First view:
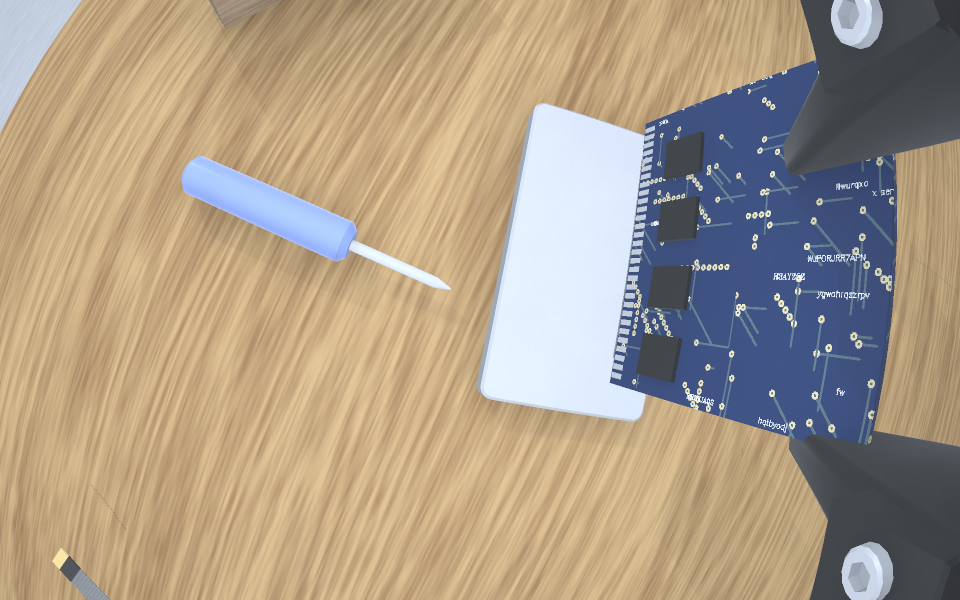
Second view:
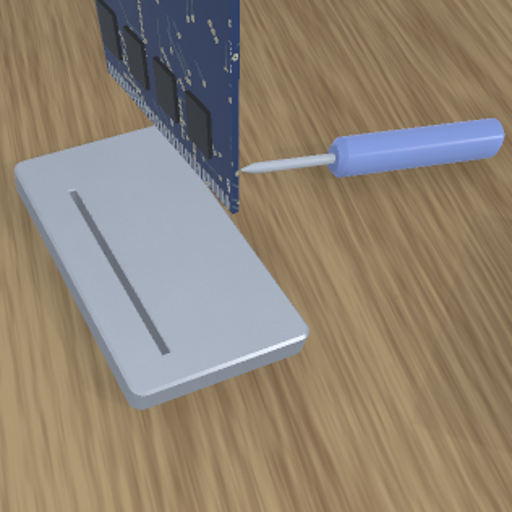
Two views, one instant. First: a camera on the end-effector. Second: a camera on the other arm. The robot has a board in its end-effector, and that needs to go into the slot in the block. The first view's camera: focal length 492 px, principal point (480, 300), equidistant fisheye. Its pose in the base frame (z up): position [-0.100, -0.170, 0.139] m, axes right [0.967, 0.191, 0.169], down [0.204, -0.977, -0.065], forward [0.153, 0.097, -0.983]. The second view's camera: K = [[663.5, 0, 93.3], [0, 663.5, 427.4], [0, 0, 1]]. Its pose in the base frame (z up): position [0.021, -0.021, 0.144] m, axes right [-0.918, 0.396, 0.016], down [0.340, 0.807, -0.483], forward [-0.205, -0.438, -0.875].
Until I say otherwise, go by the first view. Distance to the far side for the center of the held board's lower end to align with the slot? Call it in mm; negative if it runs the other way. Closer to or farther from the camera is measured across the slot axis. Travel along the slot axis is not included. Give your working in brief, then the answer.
The first view: leading end at (633, 248), slot at (633, 254)
The second view: leading end at (167, 135), slot at (115, 265)
Let g be the gap along the axis, d the offset away from the first view's camera, and s the offset downward in the first view
s ≈ -1.4 mm
In the first view it looks 0.5 mm out along the axis: 0.49 g + 0.87 d + 0.01 s = 0.5
In the second view it looks 30.9 mm out along the axis: 0.68 g - 0.62 d + 0.4 s = 30.9
Solving: g = 30.9 mm, d = -16.8 mm
Final answer: 16.8

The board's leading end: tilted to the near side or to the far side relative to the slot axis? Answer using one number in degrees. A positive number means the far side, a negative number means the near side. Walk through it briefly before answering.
If it were straight, the board would be seen about 29° from end-on
It's seen about 38° from end-on
Its tail end leans 38 - 29 = 9° to the far side, so its leading end points to the near side
Final answer: -9

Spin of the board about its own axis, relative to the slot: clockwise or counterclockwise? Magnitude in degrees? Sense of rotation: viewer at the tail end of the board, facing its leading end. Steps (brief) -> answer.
Across its leading end, its midline runs from (612, 378) to (647, 129)
Matched to the slot, that would run from (608, 377) to (651, 130)
So it's rolled about 2° counterclockwise
Final answer: 2° counterclockwise

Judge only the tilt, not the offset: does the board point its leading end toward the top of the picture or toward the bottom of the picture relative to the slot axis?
up

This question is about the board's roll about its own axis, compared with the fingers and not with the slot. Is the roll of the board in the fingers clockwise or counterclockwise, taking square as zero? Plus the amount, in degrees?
11° clockwise

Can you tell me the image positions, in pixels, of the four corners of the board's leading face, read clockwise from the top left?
(644, 127), (649, 130), (615, 378), (609, 378)

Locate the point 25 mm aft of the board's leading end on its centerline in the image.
(713, 242)

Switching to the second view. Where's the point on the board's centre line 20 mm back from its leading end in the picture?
(158, 57)

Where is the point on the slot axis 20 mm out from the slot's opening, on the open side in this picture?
(119, 208)

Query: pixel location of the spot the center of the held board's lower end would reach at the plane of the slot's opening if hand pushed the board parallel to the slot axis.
(154, 231)

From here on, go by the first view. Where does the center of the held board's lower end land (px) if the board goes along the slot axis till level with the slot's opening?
(584, 266)
